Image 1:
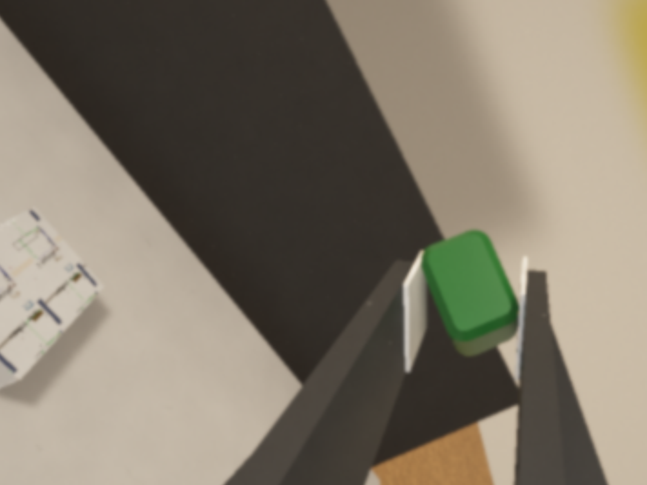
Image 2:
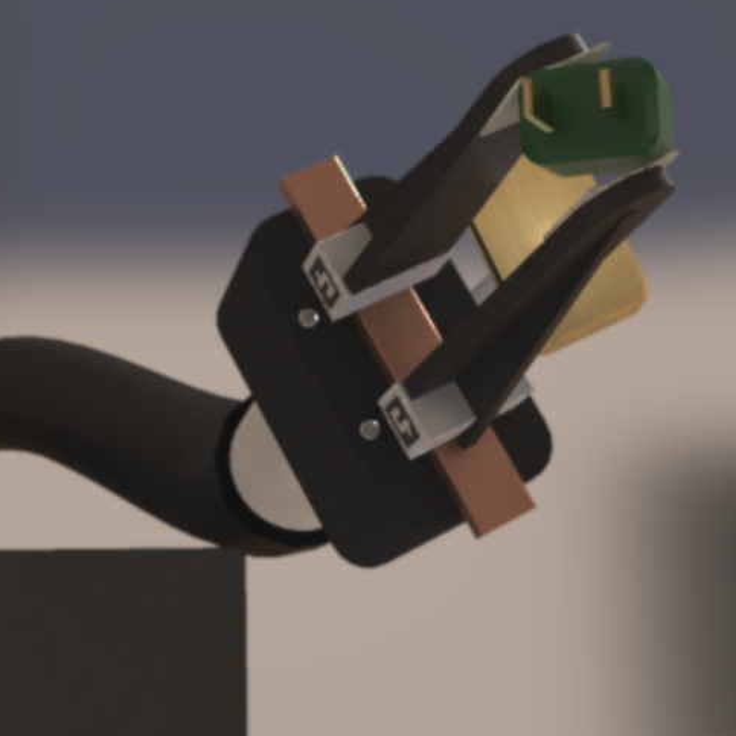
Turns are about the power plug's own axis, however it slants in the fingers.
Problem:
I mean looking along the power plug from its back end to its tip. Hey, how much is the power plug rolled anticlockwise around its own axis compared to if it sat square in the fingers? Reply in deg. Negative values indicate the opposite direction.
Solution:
27

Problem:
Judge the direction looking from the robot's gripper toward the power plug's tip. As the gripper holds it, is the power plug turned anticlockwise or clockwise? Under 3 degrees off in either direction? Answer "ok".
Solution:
Anticlockwise

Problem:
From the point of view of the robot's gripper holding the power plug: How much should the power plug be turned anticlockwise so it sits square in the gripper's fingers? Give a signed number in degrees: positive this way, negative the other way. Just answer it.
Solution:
-27
